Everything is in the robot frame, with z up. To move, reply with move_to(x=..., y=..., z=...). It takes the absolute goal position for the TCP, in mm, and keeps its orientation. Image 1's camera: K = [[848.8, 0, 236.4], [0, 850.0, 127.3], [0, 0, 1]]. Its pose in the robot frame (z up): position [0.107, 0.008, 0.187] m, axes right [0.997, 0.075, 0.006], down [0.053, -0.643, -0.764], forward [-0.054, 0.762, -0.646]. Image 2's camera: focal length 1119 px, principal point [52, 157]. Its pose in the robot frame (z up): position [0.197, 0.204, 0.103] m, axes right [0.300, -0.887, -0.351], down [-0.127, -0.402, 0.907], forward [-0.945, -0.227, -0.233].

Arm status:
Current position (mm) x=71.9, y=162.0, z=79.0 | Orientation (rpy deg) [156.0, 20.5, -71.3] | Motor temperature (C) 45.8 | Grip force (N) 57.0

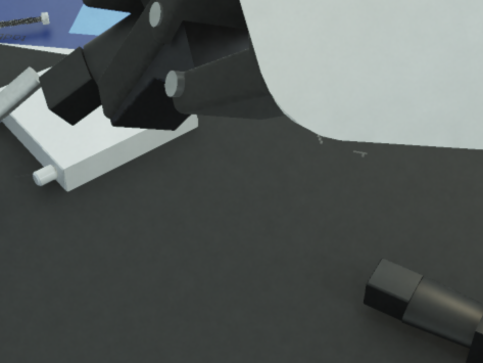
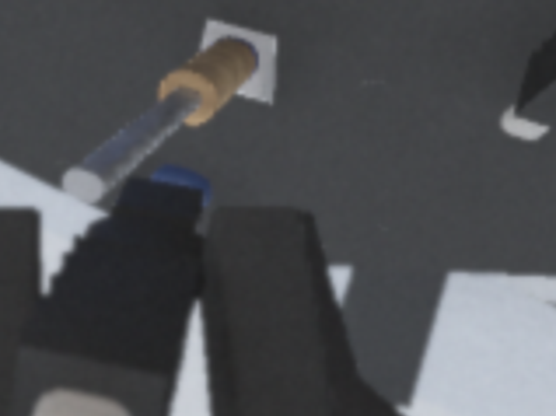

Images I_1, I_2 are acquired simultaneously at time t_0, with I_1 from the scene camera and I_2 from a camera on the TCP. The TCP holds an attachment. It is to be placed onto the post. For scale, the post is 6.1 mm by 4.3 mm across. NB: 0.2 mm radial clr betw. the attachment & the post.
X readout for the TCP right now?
71.9
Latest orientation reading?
[156.0, 20.5, -71.3]
